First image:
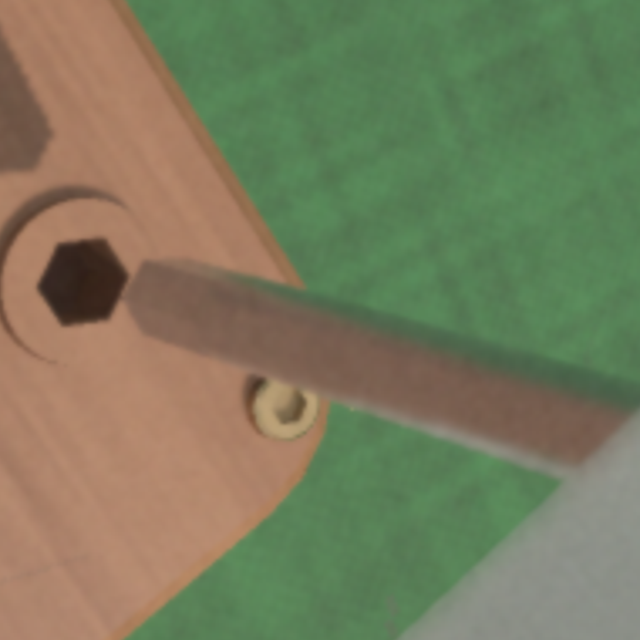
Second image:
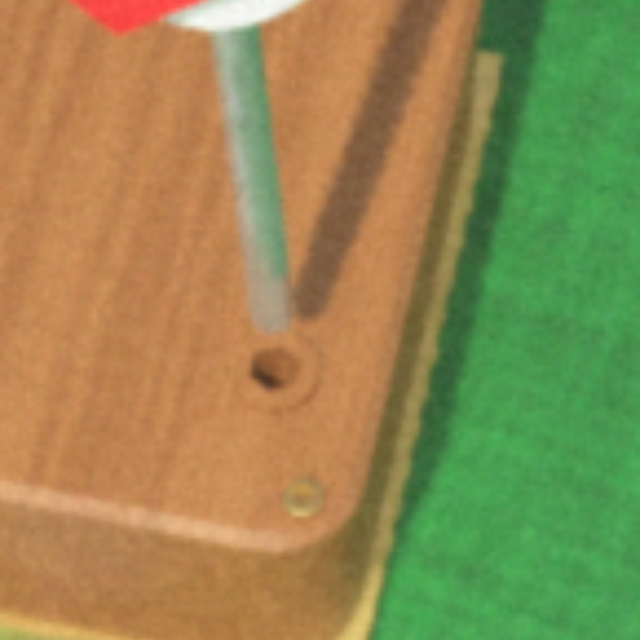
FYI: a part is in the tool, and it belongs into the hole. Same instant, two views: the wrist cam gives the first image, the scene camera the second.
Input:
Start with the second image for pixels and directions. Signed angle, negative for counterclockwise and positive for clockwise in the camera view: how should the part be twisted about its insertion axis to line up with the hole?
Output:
-4°

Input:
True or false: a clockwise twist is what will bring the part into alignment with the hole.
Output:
False

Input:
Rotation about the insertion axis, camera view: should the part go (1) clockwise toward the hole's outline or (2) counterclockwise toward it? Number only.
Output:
2

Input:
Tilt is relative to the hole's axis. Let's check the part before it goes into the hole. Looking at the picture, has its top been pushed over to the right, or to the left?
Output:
Left
